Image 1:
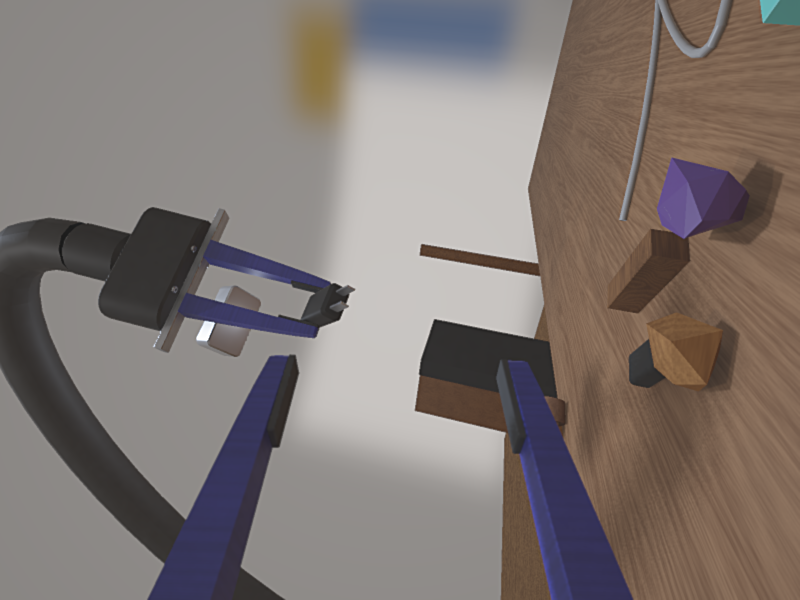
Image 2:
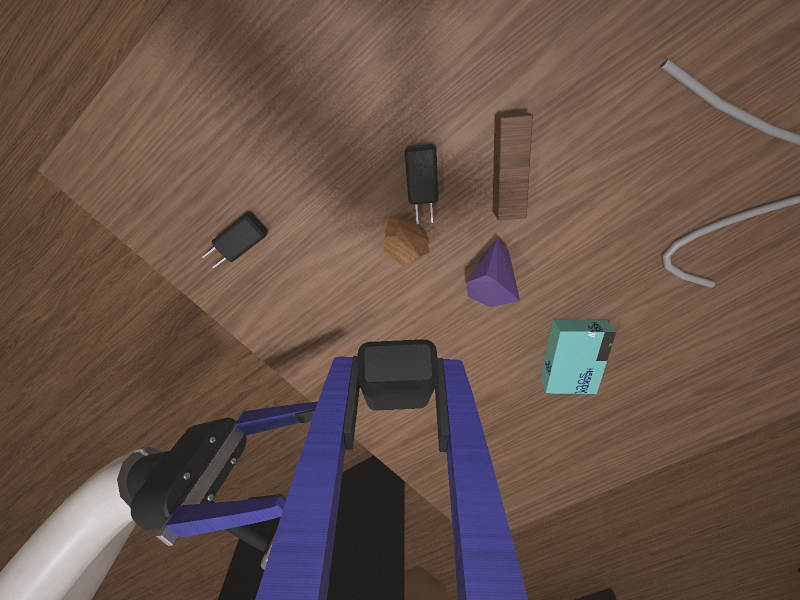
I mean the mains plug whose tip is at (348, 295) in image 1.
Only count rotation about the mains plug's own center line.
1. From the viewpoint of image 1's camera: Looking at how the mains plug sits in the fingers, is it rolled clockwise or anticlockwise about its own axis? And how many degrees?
clockwise, 4°
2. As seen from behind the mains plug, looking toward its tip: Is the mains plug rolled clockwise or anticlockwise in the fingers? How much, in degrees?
anticlockwise, 4°
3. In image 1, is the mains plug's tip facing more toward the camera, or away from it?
toward
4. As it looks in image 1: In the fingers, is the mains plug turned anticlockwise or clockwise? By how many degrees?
clockwise, 4°
